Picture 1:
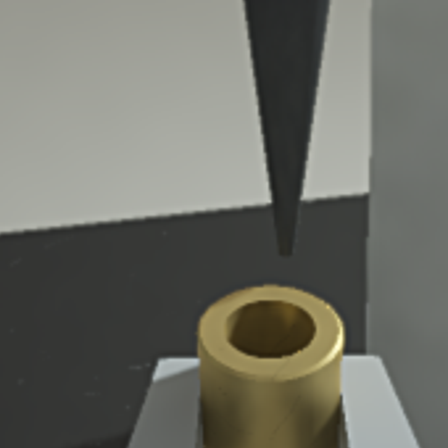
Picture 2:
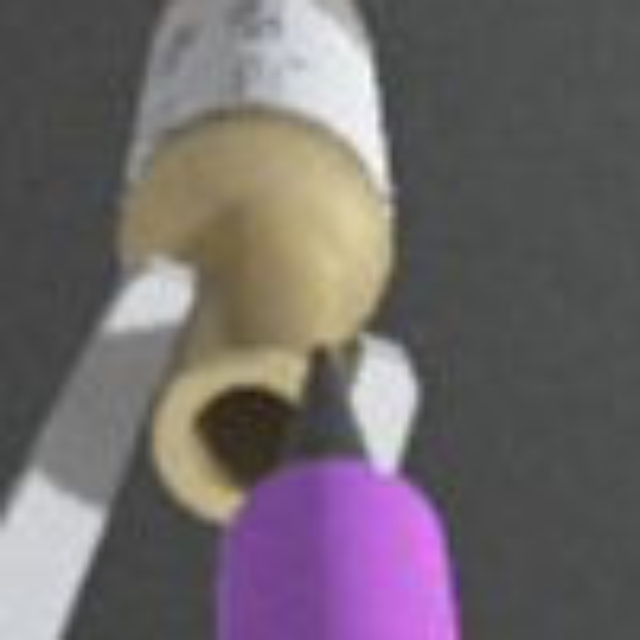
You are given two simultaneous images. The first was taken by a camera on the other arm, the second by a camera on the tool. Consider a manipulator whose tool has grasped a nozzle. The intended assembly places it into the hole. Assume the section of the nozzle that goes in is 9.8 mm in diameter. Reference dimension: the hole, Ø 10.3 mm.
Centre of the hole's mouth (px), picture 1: (269, 328)
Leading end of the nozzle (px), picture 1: (286, 252)
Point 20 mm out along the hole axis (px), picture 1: (268, 172)
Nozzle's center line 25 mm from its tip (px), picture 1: (286, 57)
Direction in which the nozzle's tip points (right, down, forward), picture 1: [0.02, 0.86, 0.51]
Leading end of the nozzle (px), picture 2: (321, 353)
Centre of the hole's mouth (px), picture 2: (249, 439)
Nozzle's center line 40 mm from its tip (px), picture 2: (332, 587)
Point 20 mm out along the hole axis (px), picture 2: (246, 549)
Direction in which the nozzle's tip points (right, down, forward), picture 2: [0.00, -0.39, 0.92]
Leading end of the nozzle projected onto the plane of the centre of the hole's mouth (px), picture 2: (321, 339)
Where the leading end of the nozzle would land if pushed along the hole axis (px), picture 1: (286, 272)
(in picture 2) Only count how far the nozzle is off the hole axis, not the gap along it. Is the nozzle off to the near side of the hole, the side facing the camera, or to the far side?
near
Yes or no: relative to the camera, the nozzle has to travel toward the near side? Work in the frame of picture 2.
No
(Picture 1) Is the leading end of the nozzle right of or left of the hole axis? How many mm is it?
Right, 2 mm
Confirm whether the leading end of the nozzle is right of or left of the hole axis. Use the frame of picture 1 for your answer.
Right
